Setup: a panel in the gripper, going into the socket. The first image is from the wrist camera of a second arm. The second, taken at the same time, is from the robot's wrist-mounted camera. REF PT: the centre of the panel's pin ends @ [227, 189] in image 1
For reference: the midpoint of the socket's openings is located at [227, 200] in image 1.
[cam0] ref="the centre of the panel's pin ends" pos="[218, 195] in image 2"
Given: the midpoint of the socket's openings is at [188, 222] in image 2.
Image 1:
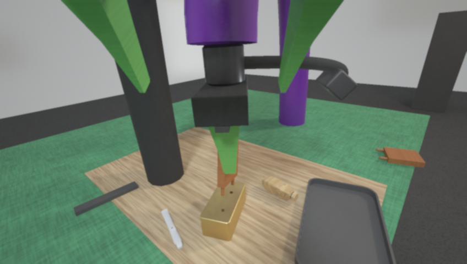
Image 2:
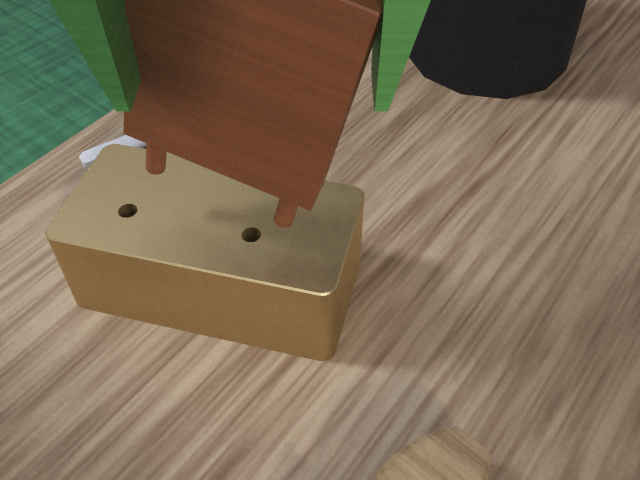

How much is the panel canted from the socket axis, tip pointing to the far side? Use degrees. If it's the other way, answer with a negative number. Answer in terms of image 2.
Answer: 7
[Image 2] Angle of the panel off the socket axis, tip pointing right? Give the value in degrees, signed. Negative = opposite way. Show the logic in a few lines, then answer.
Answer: Tip at [218, 195]
50 mm back along its center line: [248, 27]
If it were straight, that would be at [189, 11]
The difference has a component of 54.1 px right
At about 5.21 px/mm, that's 54.1 / 5.21 = 10.4 mm
Its tail end leans asin(10.4 / 50) = 12° that way, so its tip points left
So: -12
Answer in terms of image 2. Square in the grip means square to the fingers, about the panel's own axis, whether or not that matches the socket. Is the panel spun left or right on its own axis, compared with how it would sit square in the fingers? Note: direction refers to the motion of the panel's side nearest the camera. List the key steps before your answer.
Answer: Across its tip, its midline runs from [146, 165] to [291, 225]
Square in the fingers, that would run from [138, 183] to [296, 206]
So it's rolled about 18° left
So: Left
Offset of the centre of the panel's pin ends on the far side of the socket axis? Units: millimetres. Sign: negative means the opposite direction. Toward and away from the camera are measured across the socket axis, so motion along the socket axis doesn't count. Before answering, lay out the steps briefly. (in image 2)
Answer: Image 2: tip at [218, 195], socket at [188, 222]
Image 1: tip at [227, 189], socket at [227, 200]
Let g be the gap along the axis, d the offset away from image 2's camera, and s the offset to the right in image 2
s ≈ 8.8 mm
In image 2 it looks 5.1 mm out along the axis: 0.69 g + 0.72 d - 0.03 s = 5.1
In image 1 it looks 2.0 mm across the axis (right is positive): -1.0 d - 0.1 s = 2.0
Solving: g = 10.8 mm, d = -2.9 mm
So: -2.9
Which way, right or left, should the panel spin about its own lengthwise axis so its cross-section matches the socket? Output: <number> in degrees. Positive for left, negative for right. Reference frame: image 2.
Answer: -3
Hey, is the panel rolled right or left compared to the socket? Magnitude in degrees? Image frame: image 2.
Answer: 3° left
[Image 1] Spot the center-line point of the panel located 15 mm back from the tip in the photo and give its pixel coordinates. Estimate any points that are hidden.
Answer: [228, 179]
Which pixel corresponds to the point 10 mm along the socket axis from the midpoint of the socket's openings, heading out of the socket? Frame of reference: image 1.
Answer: [226, 194]
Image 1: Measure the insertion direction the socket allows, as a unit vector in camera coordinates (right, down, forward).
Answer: [0.05, 0.92, 0.40]
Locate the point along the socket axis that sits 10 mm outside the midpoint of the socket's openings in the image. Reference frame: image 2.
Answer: [182, 195]
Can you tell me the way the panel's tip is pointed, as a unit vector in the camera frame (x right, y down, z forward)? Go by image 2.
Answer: [-0.23, 0.59, 0.77]
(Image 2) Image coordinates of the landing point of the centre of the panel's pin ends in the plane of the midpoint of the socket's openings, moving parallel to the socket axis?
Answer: [223, 224]
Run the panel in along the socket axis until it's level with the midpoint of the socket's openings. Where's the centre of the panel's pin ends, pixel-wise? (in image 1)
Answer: [228, 196]
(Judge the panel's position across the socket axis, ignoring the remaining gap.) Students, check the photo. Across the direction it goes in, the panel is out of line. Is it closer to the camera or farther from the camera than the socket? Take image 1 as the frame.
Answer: Farther
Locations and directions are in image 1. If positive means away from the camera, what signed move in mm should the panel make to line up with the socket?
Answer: -9.0 mm
